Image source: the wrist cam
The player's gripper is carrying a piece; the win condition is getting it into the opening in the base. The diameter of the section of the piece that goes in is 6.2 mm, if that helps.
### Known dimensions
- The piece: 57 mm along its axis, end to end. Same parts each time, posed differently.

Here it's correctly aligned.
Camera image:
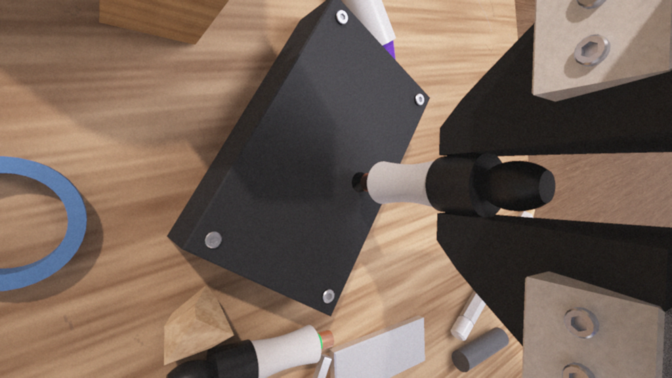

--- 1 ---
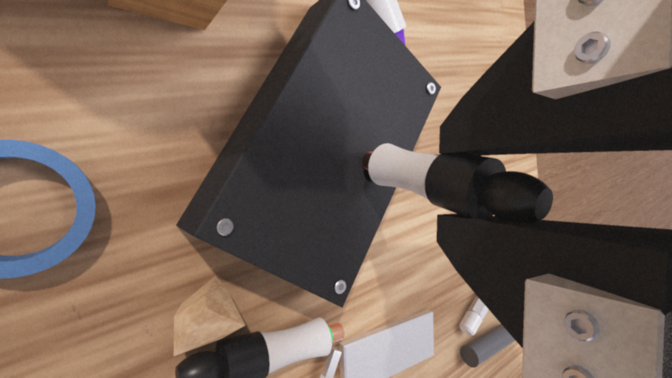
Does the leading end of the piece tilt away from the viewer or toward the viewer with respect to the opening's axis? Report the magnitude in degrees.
1° away
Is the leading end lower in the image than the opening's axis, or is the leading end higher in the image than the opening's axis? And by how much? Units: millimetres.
3.5 mm higher
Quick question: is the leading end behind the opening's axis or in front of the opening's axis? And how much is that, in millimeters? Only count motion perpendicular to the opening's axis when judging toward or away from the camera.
1.5 mm in front
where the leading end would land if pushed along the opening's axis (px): (368, 160)

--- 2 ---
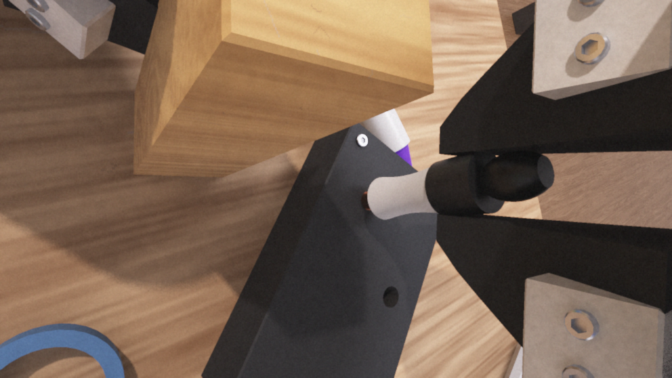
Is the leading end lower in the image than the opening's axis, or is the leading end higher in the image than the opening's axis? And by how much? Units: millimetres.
31.1 mm higher
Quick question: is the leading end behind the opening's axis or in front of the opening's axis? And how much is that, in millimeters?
12.9 mm in front
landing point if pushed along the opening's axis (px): (367, 201)

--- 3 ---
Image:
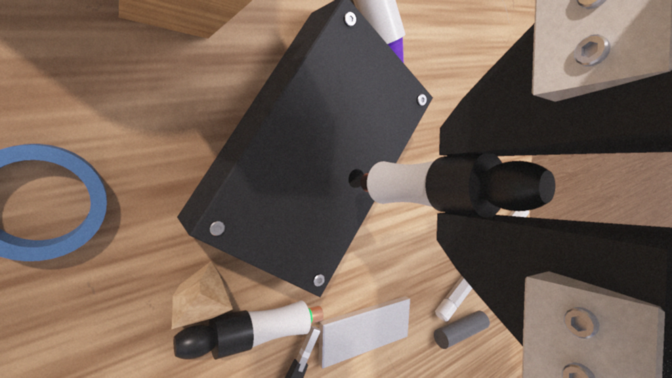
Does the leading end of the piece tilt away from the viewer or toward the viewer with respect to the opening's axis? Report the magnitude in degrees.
1° toward
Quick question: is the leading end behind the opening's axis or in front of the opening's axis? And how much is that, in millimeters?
3.6 mm in front
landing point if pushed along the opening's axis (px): (348, 177)

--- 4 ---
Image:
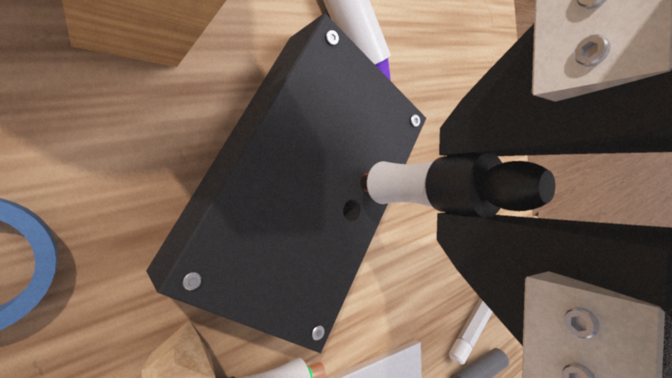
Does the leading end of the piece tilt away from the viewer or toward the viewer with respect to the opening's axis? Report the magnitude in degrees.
0°
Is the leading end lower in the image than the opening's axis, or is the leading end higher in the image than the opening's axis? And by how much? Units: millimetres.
9.5 mm higher
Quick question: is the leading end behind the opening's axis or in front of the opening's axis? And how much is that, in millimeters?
5.4 mm behind
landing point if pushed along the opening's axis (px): (367, 182)

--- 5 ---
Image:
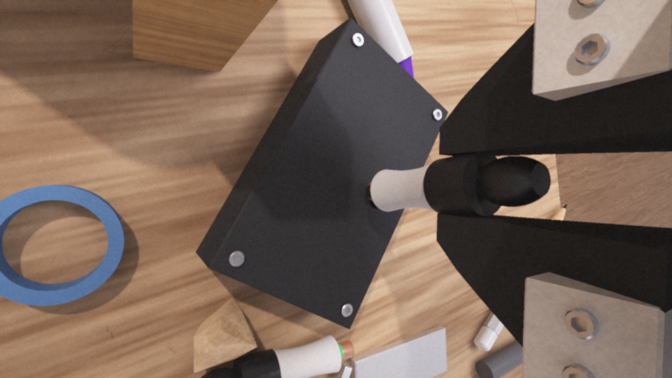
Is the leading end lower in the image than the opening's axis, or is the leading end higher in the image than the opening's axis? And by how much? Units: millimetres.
2.4 mm higher
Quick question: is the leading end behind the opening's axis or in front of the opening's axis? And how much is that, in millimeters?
4.5 mm in front
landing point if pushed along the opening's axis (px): (367, 191)

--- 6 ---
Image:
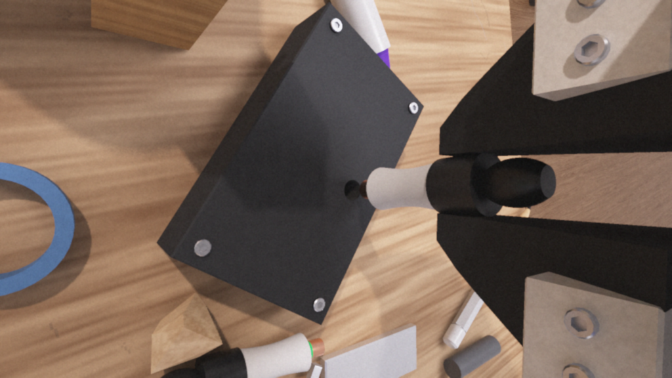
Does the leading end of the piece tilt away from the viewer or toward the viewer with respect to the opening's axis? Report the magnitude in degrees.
0°
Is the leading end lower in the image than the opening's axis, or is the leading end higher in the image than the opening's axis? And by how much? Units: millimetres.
0.5 mm higher
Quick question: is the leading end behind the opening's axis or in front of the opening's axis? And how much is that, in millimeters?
1.7 mm behind
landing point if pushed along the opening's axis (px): (356, 189)

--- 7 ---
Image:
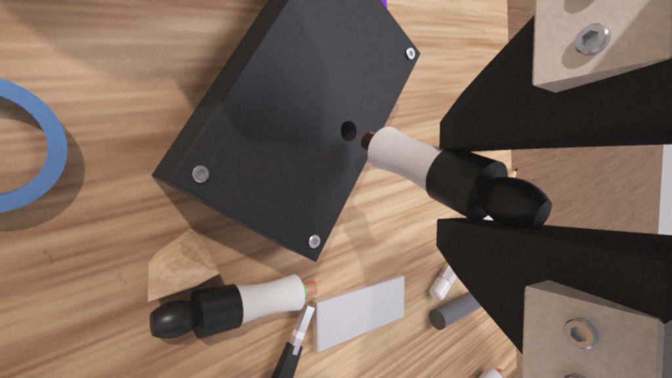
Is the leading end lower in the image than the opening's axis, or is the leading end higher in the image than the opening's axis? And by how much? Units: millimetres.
3.5 mm lower
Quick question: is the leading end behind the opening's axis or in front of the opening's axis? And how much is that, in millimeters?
0.5 mm behind
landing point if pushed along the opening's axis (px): (350, 141)
